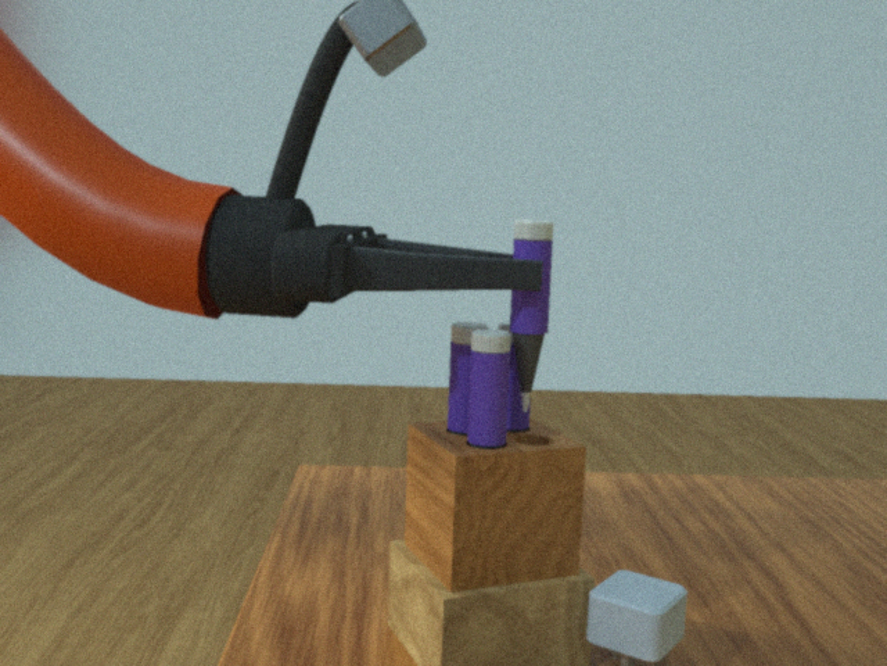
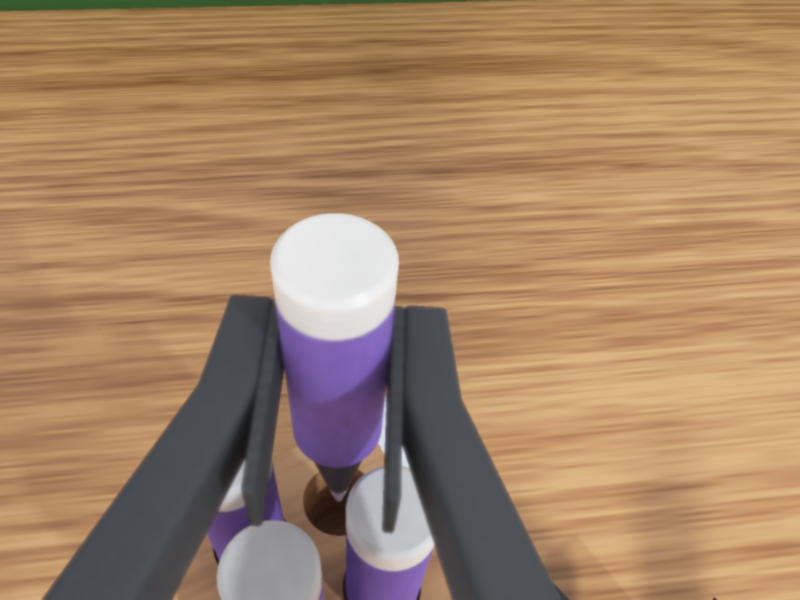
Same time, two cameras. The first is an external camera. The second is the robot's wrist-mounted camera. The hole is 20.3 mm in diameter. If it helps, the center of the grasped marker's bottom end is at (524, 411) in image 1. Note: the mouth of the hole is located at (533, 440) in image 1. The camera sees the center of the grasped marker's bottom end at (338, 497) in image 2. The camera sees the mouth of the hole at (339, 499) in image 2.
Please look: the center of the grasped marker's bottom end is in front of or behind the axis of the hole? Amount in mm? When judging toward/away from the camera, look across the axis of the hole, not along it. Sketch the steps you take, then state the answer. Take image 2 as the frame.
Image 2: bottom at (338, 497), hole at (339, 499)
Image 1: bottom at (524, 411), hole at (533, 440)
Let g be the gap along the axis, d the offset away from image 2's camera, and s the offset to the right in image 2
s ≈ -0.2 mm
In image 2 it looks 0.4 mm out along the axis: 0.36 g + 0.93 d = 0.4
In image 1 it looks 13.7 mm out along the axis: 0.97 g + 0.02 d - 0.25 s = 13.7
Solving: g = 14.2 mm, d = -5.1 mm
So: In front, 5.1 mm
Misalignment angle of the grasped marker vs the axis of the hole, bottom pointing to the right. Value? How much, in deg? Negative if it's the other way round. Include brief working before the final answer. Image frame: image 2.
Bottom at (338, 497)
50 mm back along its center line: (337, 401)
If it were straight, that would be at (337, 401)
The difference has a component of 0.0 px to the left
At about 5.1 px/mm, that's 0.0 / 5.1 = 0.0 mm
Its top leans asin(0.0 / 50) = 0° that way
So: 0
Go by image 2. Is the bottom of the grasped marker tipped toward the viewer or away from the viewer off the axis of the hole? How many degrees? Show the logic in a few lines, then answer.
If it were straight, the grasped marker would be seen about 21° from end-on
It's seen about 21° from end-on
Its top leans 21 - 21 = 0°
So: 0°
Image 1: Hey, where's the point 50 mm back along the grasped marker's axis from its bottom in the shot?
(529, 310)
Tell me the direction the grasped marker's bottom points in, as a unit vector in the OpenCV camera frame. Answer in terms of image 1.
[-0.04, 0.99, 0.15]
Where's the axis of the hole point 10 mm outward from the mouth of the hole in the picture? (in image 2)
(339, 485)
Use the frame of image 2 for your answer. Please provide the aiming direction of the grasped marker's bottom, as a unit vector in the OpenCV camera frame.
[-0.05, 0.61, 0.79]
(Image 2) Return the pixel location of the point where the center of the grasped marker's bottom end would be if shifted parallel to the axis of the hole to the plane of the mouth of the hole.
(339, 517)
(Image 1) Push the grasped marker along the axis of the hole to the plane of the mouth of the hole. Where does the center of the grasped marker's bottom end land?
(523, 439)
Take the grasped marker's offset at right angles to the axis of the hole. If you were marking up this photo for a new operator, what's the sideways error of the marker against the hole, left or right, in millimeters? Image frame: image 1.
Left, 5.2 mm
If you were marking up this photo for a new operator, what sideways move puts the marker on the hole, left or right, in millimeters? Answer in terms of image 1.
Right, 5.2 mm
